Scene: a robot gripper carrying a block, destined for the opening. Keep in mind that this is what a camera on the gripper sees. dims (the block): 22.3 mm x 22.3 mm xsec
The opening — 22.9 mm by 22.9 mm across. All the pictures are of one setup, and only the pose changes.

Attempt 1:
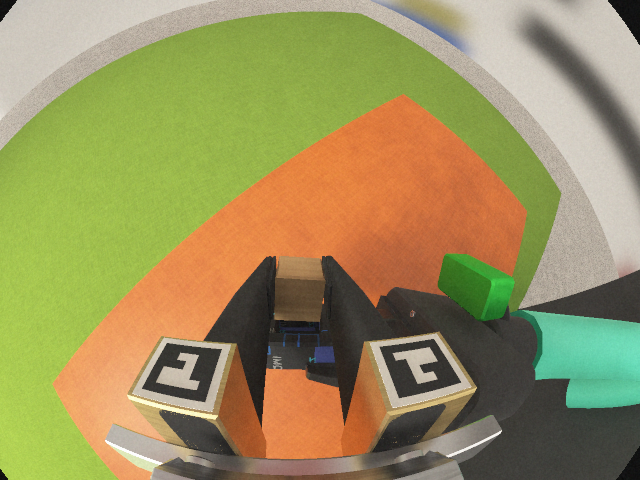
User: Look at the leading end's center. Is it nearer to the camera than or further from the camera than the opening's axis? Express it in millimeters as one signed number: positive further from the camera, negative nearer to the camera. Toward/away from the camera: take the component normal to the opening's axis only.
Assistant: 2.3

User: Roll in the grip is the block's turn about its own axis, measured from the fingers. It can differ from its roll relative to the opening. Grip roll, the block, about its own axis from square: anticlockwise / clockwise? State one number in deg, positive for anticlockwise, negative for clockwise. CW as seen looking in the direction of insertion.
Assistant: -0.4

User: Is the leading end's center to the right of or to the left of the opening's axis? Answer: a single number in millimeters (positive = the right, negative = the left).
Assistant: -0.8

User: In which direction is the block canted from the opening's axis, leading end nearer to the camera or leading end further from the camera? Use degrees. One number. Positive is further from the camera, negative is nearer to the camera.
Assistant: 9.3
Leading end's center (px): (297, 308)

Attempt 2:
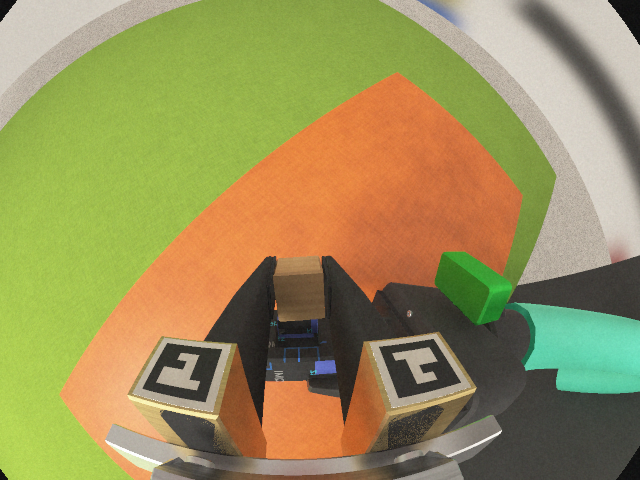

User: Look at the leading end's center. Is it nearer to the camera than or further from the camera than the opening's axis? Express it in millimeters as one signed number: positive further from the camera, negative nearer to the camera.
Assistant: 4.0

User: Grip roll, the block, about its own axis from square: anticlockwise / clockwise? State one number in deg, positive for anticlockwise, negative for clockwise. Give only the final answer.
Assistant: -0.2

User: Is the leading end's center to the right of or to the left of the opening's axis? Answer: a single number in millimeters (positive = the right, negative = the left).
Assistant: 2.8

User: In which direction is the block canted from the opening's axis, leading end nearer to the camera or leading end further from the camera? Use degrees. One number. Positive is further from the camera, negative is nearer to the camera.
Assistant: -3.2
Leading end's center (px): (301, 309)

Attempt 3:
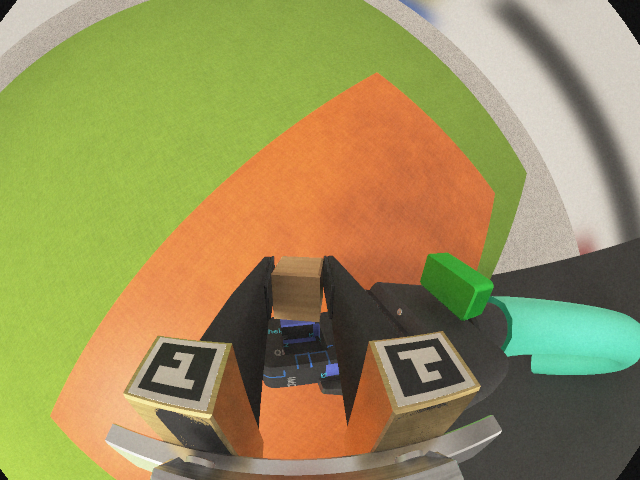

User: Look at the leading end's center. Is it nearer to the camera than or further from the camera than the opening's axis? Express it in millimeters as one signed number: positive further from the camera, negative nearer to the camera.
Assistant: 2.7

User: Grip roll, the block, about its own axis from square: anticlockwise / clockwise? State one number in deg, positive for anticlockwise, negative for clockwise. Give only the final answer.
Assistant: -9.7

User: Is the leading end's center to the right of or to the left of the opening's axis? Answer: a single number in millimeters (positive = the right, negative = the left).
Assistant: -1.6

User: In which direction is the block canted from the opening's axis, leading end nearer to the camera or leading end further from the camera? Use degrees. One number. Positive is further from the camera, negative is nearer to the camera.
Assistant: -2.9
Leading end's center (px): (299, 309)

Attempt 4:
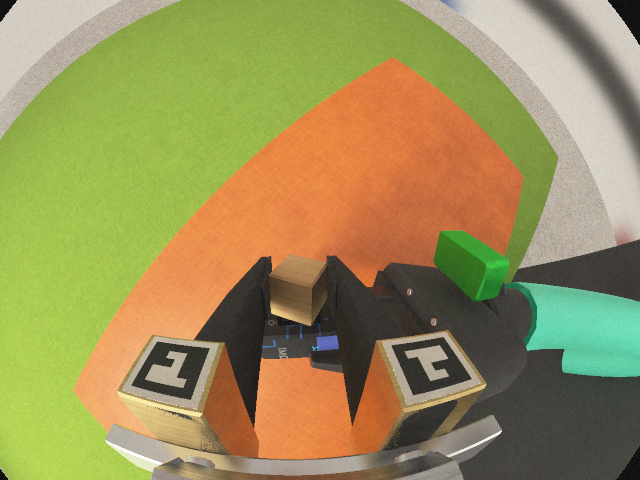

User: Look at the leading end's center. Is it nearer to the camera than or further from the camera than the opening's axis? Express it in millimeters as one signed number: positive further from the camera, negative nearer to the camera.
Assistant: -2.8

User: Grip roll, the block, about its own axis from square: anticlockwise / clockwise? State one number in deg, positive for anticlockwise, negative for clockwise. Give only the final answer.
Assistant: -25.1

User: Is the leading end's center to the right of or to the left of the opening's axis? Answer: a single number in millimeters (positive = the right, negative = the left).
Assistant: 0.1

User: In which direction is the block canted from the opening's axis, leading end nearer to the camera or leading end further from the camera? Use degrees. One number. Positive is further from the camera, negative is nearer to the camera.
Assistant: 5.2
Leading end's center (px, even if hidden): (299, 308)

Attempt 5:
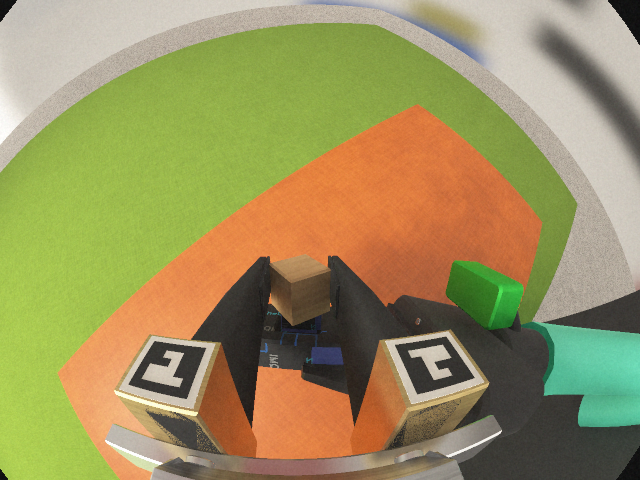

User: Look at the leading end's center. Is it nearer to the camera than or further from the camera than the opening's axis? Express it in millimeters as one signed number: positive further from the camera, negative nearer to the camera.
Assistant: 2.3

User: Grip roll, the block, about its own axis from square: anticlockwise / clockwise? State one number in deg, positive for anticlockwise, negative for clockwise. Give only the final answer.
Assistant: 31.6

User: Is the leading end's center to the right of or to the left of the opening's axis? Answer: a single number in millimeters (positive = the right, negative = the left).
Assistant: 0.3

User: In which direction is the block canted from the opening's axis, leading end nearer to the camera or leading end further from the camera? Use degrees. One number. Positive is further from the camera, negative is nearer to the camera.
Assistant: 11.0
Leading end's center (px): (300, 309)

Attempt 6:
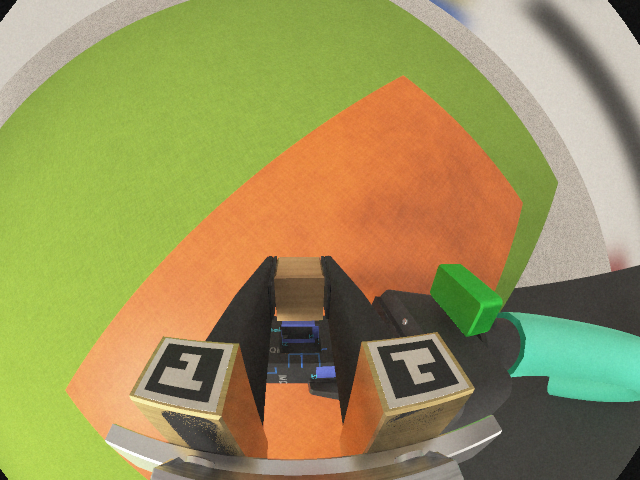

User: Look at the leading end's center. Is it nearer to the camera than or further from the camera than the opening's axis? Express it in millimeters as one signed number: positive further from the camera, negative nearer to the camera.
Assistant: -0.1

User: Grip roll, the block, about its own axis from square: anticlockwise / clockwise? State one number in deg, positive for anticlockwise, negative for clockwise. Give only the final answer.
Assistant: 0.0

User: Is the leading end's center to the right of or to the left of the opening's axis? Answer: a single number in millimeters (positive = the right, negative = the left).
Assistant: 0.0

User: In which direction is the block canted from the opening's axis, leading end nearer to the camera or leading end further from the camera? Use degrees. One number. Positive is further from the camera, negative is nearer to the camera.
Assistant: -0.4
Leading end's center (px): (299, 309)

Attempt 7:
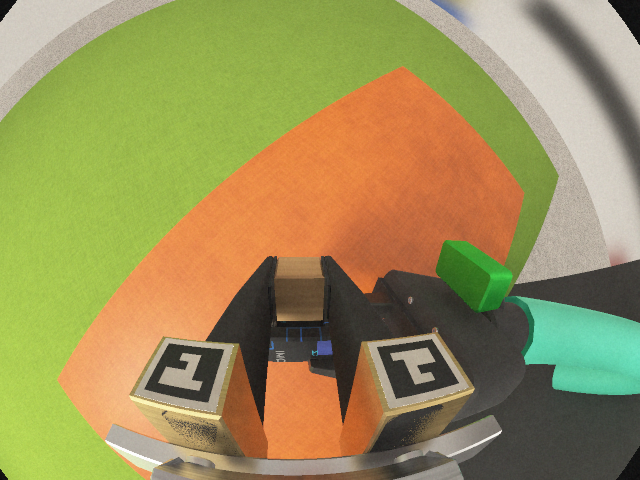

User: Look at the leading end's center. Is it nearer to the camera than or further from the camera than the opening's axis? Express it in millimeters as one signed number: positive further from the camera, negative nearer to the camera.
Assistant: 0.0

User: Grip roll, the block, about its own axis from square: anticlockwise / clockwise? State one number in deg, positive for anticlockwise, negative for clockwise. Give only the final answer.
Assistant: 0.0

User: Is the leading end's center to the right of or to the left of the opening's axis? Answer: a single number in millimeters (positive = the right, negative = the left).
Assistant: 0.0

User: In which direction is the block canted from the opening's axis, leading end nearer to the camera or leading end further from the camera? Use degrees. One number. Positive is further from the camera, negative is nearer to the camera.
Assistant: 0.0
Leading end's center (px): (299, 309)

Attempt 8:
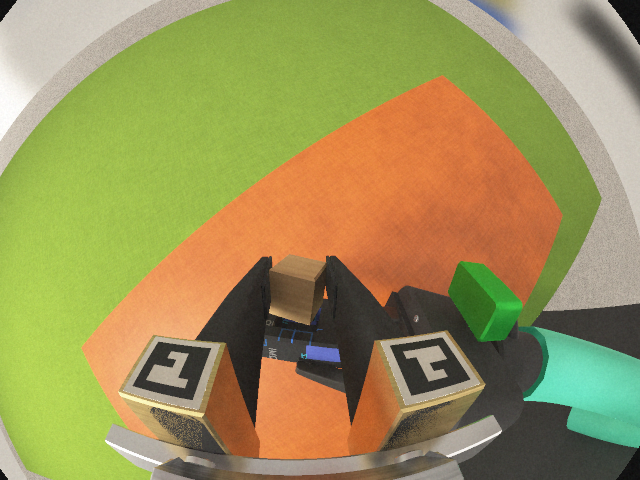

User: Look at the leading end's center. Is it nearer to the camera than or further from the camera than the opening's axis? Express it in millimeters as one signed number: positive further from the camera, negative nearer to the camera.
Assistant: -5.8

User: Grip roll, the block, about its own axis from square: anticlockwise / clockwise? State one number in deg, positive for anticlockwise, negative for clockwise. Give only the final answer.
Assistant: -21.5

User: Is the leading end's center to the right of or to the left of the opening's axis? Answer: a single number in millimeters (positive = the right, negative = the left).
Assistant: -1.4

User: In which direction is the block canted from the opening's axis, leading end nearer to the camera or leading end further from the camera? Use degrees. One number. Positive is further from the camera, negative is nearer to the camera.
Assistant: -1.1
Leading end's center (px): (296, 309)
